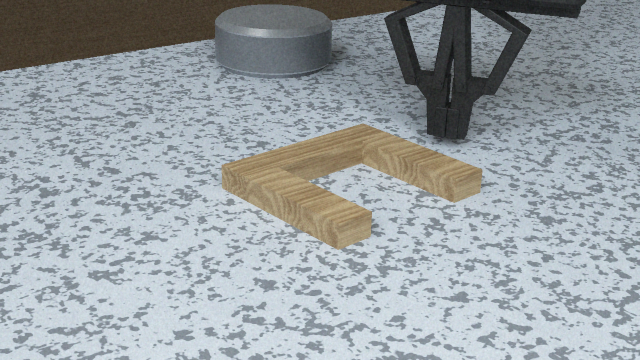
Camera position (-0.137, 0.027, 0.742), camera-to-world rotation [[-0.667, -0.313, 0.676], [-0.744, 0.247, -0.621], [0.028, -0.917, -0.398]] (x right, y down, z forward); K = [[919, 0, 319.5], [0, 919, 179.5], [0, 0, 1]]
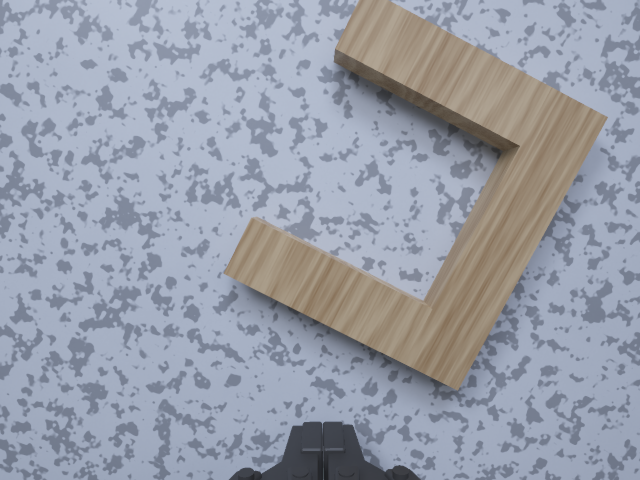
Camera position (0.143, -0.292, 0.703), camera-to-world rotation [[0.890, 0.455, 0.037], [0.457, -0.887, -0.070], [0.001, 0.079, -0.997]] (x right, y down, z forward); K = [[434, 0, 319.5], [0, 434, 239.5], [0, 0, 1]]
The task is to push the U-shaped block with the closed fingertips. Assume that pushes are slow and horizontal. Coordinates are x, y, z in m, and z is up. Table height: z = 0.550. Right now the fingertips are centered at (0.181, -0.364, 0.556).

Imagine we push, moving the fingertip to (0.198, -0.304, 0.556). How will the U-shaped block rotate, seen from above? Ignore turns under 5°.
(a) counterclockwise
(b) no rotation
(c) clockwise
a

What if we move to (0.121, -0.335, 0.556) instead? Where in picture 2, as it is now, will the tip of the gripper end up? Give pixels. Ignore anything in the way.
(206, 286)
